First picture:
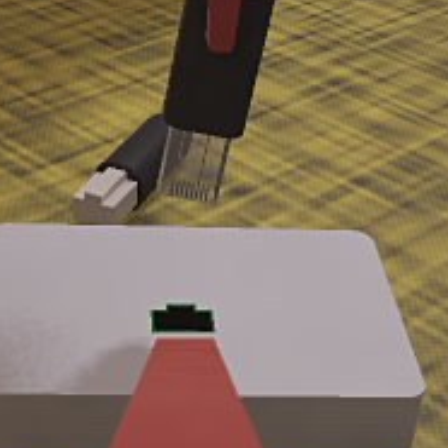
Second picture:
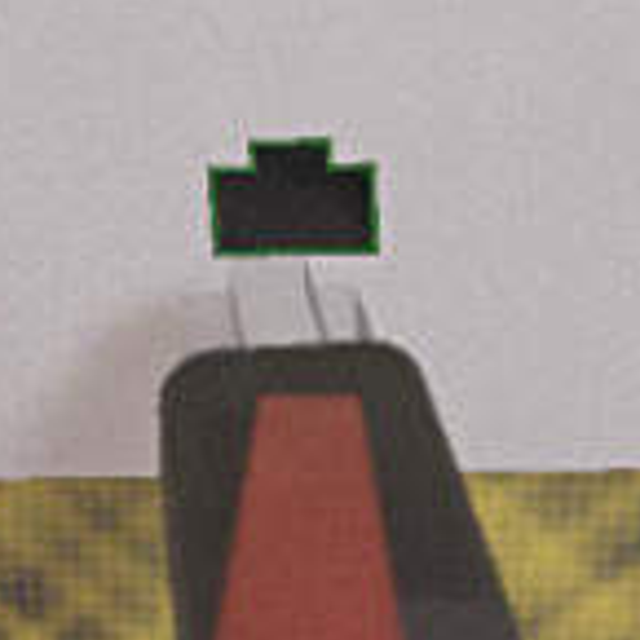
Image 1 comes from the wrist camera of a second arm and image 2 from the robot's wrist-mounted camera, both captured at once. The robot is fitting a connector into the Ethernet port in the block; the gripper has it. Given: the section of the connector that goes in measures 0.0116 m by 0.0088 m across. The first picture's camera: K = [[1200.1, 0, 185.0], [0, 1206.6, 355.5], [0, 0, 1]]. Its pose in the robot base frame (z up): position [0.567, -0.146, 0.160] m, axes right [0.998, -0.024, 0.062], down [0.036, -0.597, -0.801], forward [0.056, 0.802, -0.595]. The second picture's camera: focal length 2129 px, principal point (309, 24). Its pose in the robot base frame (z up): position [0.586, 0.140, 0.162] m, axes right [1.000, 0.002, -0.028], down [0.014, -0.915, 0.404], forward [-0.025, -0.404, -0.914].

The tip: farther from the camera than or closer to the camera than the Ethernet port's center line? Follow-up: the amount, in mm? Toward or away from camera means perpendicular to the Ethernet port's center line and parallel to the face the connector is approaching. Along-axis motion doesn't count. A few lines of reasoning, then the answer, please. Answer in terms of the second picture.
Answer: The second picture: tip at (266, 333), Ethernet port at (293, 210)
The first picture: tip at (186, 194), Ethernet port at (182, 321)
Let g be the gap along the axis, d the offset away from the second picture's camera, and s the offset to the right in the second picture
s ≈ -1.2 mm
In the second picture it looks 8.1 mm out along the axis: 0.48 g + 0.88 d + 0.01 s = 8.1
In the first picture it looks 25.2 mm out along the axis: 0.82 g - 0.57 d = 25.2
Solving: g = 26.9 mm, d = -5.5 mm
Answer: 5.5 mm closer

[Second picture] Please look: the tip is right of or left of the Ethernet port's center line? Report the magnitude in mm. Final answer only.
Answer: 1.2 mm left

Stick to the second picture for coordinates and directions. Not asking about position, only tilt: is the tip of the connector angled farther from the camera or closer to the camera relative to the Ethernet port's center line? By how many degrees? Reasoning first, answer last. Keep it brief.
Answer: Tip at (266, 333)
10 mm back along its center line: (283, 404)
If it were straight, that would be at (259, 422)
The difference has a component of 18.0 px closer to the camera
At about 13.82 px/mm, that's 18.0 / 13.82 = 1.3 mm
Its rear end leans asin(1.3 / 10) = 7° that way, so its tip points farther from the camera
Answer: 7 degrees farther

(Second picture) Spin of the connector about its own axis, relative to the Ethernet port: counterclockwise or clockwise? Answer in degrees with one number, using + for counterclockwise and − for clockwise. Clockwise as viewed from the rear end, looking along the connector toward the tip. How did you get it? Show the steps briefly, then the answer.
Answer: Across its tip, its midline runs from (177, 339) to (355, 328)
Matched to the Ethernet port, that would run from (178, 342) to (355, 325)
So it's rolled about 2° clockwise
Answer: -2
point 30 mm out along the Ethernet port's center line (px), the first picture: (192, 194)
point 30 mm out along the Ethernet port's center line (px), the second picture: (277, 434)
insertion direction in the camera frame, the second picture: [0.03, -0.40, 0.91]
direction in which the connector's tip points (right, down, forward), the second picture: [-0.12, -0.29, 0.95]
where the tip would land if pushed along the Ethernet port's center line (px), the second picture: (283, 145)
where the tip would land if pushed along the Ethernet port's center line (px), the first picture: (178, 306)

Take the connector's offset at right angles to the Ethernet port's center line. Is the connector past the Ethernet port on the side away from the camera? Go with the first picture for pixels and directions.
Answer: Yes

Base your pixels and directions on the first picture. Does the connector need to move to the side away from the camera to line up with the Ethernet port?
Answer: No

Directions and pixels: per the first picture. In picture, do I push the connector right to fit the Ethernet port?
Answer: Yes

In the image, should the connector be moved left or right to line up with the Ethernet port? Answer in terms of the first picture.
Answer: Right
